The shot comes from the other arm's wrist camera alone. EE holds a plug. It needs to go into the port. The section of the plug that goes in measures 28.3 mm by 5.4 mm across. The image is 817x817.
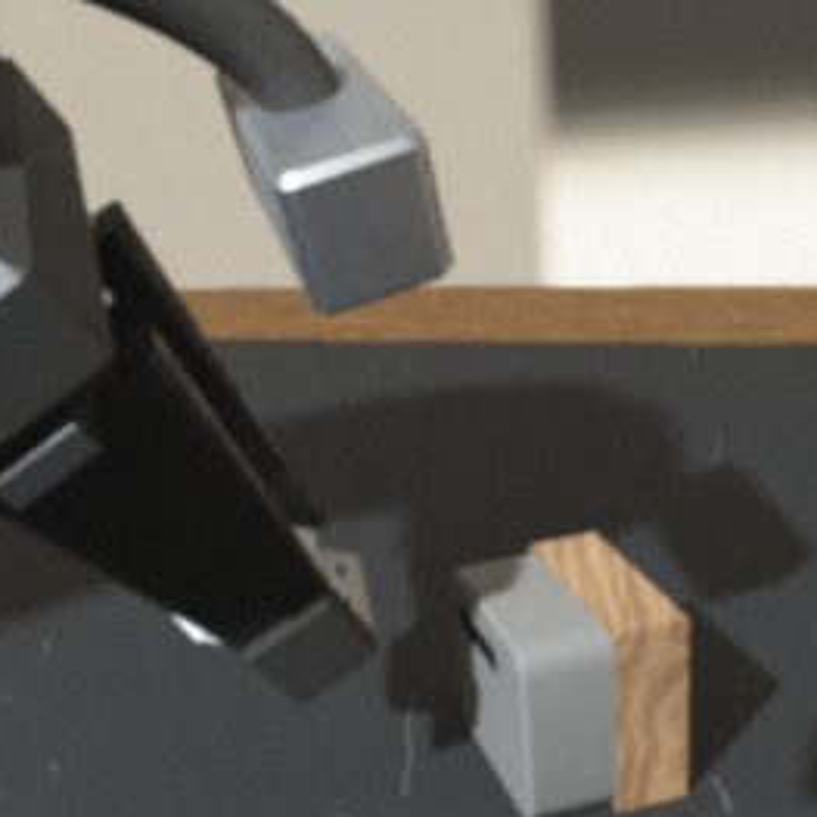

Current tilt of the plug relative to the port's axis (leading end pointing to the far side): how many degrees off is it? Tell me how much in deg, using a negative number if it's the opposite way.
9
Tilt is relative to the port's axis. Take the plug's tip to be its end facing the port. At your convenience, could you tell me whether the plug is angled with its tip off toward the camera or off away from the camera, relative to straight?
Away
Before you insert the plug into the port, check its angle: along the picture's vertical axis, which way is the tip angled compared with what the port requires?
Down
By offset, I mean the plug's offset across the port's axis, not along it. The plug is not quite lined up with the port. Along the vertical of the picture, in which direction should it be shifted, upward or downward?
Downward
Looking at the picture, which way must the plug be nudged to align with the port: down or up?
Down
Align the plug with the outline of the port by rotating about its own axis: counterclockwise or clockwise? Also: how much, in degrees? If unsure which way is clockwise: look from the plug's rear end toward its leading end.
14° counterclockwise
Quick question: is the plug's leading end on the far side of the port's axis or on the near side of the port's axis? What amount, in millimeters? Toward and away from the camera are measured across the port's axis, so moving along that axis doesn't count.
Can't tell exactly from this view: probably between 6.0 mm to the near side and 7.0 mm to the far side. A closer look or another angle would help.
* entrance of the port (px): (476, 635)
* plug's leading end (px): (363, 600)
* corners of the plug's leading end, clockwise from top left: (358, 554), (375, 630), (368, 649), (351, 573)
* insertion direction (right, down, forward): [0.95, -0.21, 0.22]
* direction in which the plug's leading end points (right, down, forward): [0.92, 0.14, 0.37]
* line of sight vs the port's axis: 77°
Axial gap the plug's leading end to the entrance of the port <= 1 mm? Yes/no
no
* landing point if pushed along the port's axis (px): (464, 579)
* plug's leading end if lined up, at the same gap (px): (375, 657)
